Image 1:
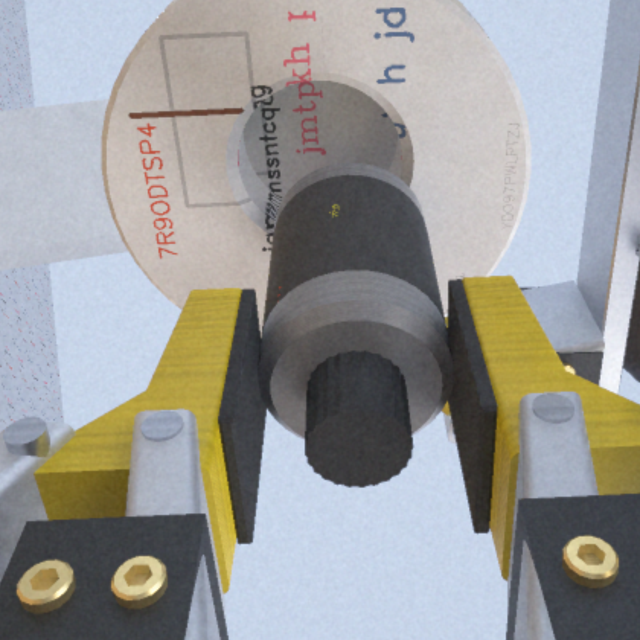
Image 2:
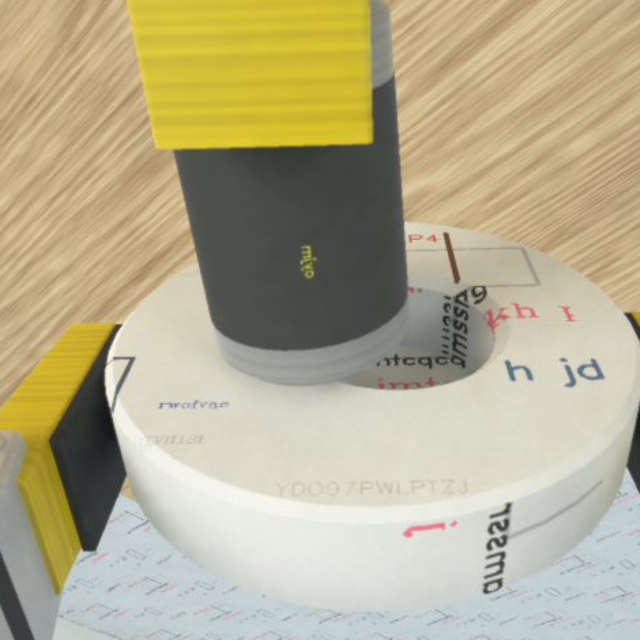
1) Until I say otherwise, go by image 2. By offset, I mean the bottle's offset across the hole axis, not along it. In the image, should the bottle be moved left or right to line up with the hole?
Right
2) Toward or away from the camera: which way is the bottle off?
Toward the camera
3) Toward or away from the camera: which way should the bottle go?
Away from the camera
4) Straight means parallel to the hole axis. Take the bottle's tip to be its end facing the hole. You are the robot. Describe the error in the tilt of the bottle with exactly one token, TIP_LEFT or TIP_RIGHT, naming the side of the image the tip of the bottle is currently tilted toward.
TIP_RIGHT
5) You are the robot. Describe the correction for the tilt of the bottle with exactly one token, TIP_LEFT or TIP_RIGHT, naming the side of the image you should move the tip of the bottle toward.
TIP_LEFT
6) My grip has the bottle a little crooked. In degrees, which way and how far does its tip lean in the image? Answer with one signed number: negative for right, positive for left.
-3°
